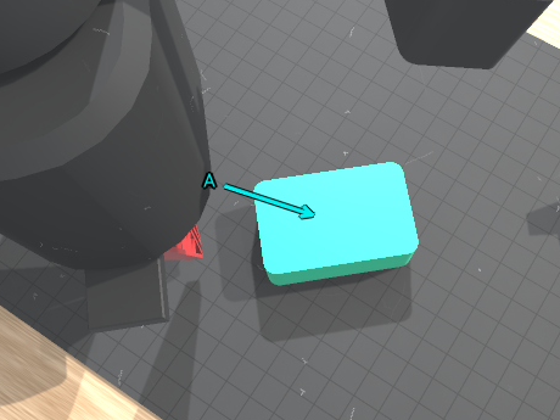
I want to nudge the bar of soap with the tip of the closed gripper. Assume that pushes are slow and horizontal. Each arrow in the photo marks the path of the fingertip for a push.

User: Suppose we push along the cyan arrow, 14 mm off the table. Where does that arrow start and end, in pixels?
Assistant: From (225, 186) to (312, 214)

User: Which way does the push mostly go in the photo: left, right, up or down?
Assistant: right

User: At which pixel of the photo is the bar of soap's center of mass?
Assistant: (334, 224)

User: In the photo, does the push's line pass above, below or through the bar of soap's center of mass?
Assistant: Through it

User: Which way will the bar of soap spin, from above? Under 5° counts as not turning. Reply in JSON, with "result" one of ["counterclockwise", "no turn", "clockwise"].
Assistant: {"result": "no turn"}
